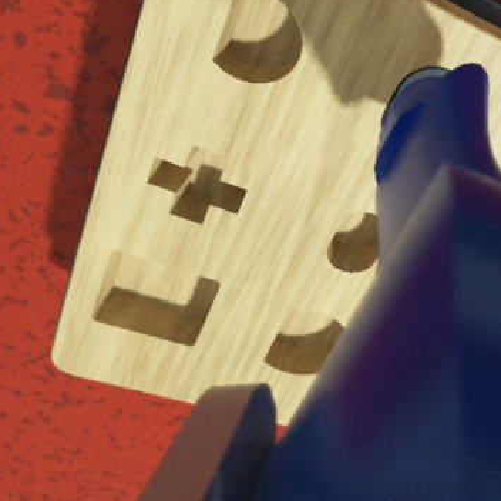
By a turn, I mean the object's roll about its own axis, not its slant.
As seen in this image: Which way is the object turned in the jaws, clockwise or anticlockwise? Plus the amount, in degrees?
clockwise, 30°
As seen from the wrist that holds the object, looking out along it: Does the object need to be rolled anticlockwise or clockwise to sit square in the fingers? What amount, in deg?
anticlockwise, 30°
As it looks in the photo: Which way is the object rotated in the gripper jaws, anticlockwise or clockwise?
clockwise
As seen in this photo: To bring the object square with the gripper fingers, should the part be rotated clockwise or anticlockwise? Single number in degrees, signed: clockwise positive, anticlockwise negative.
-30
